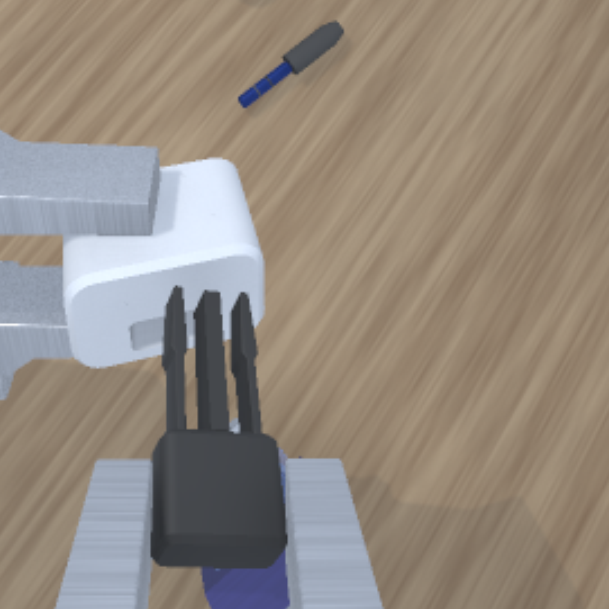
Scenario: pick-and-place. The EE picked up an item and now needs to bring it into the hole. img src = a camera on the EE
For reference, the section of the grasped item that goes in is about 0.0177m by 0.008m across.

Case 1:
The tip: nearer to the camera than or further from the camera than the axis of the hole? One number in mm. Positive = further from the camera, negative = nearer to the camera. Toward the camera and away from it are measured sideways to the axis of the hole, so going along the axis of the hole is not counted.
-13
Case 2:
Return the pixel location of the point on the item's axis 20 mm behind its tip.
(212, 408)
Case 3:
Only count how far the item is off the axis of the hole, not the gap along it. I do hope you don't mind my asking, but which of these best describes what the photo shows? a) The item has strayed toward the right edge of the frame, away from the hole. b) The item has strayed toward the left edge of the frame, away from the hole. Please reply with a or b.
a
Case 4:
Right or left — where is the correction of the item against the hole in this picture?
Left
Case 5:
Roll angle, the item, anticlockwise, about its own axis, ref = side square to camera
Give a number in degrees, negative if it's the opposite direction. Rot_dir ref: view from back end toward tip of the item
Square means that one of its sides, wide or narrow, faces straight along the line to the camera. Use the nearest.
-18
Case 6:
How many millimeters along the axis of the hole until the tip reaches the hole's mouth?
5 mm
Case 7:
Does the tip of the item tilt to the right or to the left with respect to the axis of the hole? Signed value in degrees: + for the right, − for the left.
8
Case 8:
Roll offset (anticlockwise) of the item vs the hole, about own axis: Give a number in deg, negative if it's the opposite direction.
-17
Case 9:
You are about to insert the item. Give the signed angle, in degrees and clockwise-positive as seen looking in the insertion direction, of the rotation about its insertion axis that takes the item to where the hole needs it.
-17°
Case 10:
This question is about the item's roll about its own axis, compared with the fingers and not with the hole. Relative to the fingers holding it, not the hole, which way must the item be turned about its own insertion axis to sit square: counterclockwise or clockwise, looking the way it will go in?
Counterclockwise
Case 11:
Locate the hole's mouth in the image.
(173, 328)
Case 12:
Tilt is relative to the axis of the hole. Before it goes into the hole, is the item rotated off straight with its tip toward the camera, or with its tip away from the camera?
It's rotated with its tip toward the camera.
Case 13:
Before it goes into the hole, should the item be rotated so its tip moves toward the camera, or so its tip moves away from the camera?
It should be rotated so its tip moves away from the camera.
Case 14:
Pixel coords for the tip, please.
(206, 300)
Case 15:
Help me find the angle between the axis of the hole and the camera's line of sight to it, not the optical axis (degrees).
54°
